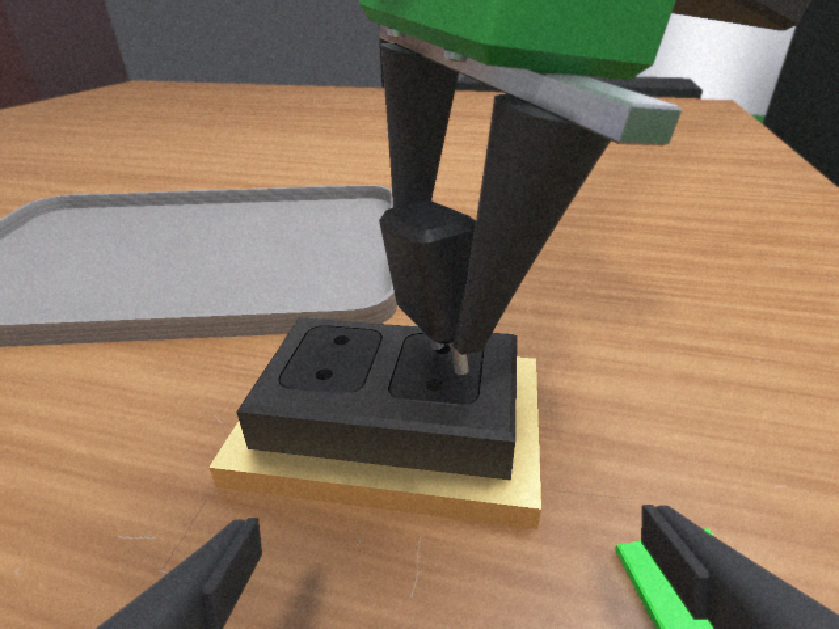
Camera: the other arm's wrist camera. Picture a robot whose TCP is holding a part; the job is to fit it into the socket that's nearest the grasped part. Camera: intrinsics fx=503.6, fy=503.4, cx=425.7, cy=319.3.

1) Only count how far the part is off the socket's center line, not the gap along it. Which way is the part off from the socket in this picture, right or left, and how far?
Right, 3.5 mm

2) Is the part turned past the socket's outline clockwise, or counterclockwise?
counterclockwise

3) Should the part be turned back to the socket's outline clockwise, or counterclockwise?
clockwise

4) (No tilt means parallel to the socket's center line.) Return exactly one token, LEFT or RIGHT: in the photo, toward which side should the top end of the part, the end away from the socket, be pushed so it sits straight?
RIGHT

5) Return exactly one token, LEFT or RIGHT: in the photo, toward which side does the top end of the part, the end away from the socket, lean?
LEFT

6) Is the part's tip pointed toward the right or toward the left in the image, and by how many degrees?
Toward the right, 9.0°

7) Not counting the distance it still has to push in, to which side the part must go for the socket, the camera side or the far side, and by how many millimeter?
To the far side, 1.7 mm.

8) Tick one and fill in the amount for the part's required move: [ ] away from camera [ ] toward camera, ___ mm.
Away from camera, 1.7 mm

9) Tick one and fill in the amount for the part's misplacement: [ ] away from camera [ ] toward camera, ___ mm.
Toward camera, 1.7 mm

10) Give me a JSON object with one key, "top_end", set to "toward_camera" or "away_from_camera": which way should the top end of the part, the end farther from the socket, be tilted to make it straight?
{"top_end": "toward_camera"}

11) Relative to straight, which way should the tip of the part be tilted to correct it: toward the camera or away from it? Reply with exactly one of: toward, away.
away

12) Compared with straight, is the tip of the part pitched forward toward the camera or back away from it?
The tip is pitched forward toward the camera.
